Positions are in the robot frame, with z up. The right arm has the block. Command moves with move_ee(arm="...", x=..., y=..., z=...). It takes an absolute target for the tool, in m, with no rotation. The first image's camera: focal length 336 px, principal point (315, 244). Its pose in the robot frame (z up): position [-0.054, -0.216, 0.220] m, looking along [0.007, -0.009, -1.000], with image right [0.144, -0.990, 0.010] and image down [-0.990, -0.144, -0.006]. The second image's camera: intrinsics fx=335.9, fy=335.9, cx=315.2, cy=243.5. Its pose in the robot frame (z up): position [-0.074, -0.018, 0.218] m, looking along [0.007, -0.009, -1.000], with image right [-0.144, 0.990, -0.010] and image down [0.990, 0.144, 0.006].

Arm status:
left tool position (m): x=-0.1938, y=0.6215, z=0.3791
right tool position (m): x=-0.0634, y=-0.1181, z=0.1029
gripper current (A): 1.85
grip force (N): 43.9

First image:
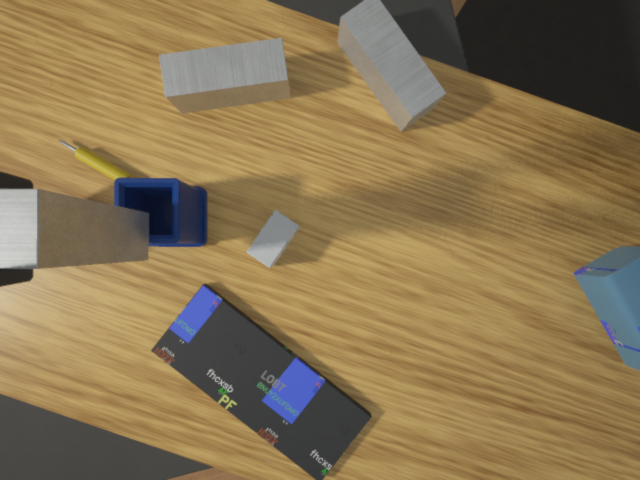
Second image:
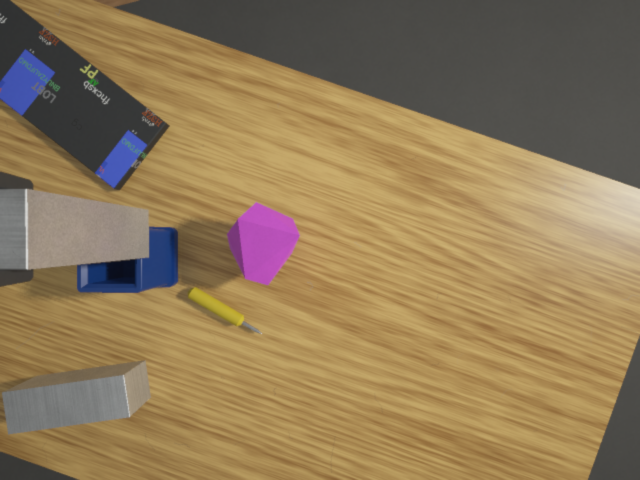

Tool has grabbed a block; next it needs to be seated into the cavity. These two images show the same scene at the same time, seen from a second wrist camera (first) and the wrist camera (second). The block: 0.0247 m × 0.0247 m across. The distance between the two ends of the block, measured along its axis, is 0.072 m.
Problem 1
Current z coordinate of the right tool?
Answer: 0.1029 m

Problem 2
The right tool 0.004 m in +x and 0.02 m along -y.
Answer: move_ee(arm="right", x=-0.0594, y=-0.1381, z=0.1029)
